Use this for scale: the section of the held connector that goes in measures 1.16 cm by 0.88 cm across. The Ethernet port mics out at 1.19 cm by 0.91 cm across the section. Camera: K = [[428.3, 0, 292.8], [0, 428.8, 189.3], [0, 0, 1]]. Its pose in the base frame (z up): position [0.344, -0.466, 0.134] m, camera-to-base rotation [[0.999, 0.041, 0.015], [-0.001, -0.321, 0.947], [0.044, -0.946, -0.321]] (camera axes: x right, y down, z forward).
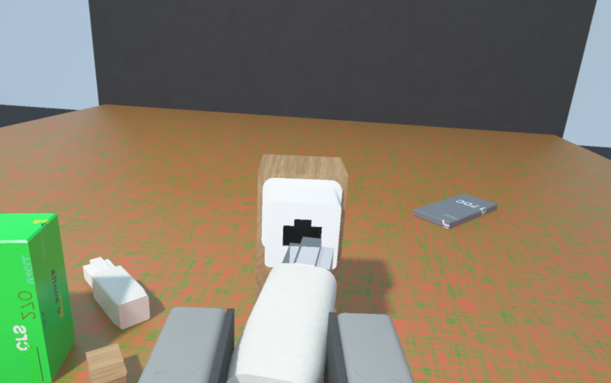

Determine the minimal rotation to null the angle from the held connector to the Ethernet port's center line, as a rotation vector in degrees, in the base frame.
[0, 0, 10]
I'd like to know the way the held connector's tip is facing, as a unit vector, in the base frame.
[0.18, 0.98, 0.00]
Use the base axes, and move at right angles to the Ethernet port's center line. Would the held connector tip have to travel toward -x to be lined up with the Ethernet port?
yes
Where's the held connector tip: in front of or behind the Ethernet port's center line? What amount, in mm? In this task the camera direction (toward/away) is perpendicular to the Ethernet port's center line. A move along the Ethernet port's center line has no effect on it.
2.5 mm in front
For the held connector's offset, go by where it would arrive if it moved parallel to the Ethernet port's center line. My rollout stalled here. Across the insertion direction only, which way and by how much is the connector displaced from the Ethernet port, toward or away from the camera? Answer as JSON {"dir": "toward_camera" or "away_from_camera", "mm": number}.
{"dir": "toward_camera", "mm": 2.5}
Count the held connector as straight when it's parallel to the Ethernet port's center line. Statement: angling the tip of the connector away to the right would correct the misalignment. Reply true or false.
false
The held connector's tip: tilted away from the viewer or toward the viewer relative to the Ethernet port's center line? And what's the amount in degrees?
1° away
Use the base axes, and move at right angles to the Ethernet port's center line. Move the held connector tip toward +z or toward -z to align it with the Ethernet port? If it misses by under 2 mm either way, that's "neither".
-z
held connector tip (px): (311, 256)
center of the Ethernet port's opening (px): (302, 236)
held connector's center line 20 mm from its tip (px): (299, 297)
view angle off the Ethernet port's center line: 25°
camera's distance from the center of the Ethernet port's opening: 13.3 cm
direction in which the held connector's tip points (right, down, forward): [0.18, -0.31, 0.93]
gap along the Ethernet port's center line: 18.2 mm
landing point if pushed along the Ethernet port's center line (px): (308, 228)
